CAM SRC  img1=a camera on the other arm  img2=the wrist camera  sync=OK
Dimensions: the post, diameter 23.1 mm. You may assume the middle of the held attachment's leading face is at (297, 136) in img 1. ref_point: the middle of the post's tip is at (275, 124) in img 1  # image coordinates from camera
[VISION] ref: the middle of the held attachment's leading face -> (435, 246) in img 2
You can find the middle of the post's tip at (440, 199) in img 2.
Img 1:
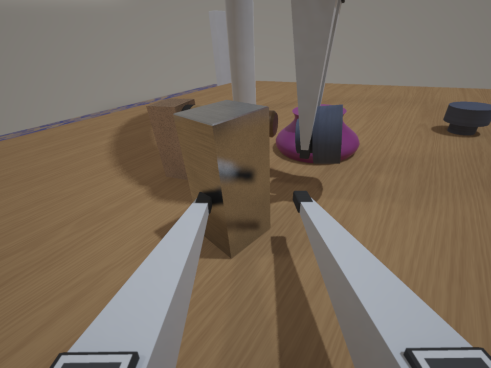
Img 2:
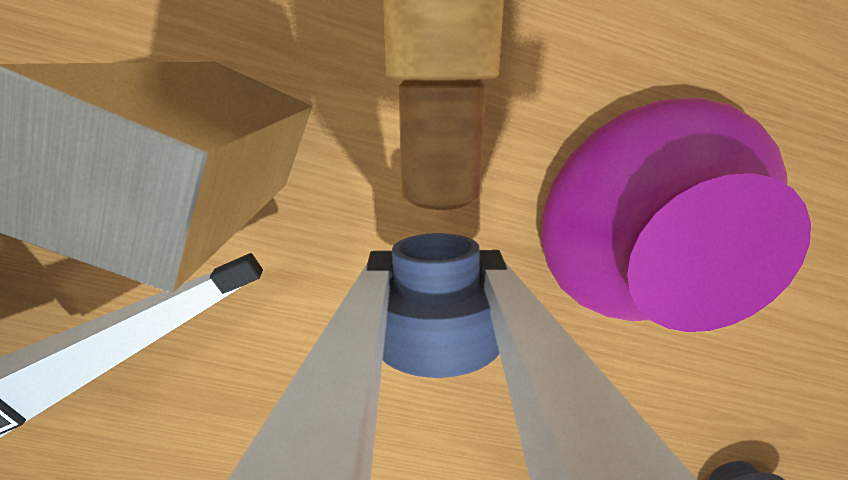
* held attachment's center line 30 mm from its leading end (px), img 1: (334, 135)
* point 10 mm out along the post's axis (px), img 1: (286, 124)
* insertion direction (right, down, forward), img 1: [-0.93, -0.13, 0.33]
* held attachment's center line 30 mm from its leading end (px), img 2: (437, 324)
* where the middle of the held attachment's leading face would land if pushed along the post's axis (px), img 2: (436, 189)
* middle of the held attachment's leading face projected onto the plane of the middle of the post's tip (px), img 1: (275, 134)
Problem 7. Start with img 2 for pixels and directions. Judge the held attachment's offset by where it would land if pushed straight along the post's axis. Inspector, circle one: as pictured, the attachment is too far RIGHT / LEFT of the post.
Left
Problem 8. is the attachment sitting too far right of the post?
no
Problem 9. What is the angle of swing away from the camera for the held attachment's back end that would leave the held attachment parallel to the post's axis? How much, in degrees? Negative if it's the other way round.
5
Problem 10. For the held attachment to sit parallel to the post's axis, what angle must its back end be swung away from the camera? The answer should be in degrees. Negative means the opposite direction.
5
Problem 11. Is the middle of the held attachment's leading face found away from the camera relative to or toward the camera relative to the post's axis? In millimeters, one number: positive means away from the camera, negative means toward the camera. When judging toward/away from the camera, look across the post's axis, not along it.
9
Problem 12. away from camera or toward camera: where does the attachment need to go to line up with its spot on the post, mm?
toward camera, 9 mm
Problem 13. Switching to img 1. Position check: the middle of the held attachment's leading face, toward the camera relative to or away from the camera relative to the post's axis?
away
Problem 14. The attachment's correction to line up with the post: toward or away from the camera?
Toward
